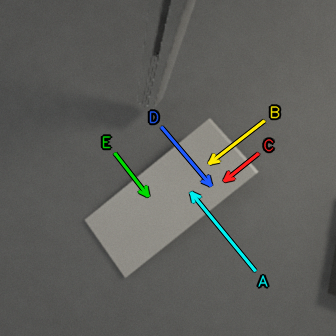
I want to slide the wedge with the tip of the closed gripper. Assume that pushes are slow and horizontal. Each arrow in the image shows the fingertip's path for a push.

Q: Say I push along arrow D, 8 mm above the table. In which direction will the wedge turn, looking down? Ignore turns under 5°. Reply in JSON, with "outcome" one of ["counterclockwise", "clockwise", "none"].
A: {"outcome": "clockwise"}
